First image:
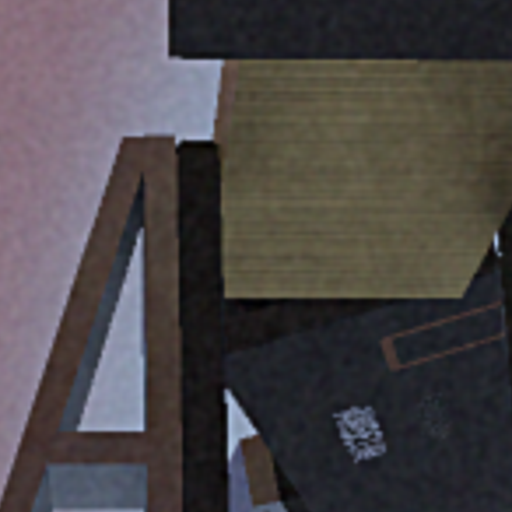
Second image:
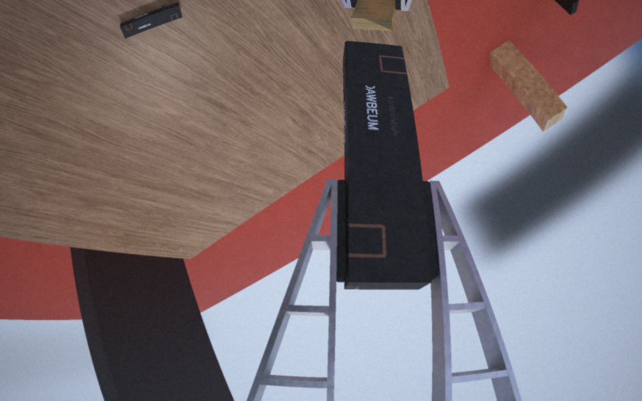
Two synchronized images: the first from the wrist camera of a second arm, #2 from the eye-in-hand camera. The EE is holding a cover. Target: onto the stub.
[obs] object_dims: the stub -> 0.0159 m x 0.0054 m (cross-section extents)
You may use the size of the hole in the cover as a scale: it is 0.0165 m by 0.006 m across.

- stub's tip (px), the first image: (331, 256)
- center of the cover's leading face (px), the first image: (332, 243)
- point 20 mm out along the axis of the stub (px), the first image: (298, 353)
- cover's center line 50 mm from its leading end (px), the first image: (396, 420)
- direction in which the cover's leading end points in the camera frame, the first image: [-0.24, -0.33, -0.91]
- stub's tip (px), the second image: (371, 24)
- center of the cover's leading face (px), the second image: (372, 53)
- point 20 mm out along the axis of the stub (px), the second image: (362, 57)
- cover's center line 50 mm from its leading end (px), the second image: (381, 168)
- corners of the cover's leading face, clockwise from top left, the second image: (345, 40), (402, 45), (396, 66), (342, 61)
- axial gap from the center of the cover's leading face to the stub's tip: 12 mm
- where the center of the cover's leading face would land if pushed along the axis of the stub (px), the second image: (377, 34)
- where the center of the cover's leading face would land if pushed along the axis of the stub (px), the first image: (353, 177)

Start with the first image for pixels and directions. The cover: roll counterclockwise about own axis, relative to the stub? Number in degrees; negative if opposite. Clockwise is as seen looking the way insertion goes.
-13

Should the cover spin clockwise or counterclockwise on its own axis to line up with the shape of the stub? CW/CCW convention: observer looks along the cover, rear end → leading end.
counterclockwise

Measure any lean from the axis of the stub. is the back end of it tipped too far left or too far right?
right

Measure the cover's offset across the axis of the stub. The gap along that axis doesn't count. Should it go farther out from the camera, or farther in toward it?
Farther in toward the camera, 6 mm.

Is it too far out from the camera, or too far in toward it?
Too far out from the camera, 6 mm.

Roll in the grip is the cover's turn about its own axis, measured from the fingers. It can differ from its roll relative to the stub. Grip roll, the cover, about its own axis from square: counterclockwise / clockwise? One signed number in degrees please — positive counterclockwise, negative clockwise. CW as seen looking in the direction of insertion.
-4

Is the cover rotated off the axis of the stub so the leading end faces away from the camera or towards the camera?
towards

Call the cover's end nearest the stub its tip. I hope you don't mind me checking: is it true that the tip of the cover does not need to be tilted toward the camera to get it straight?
Yes
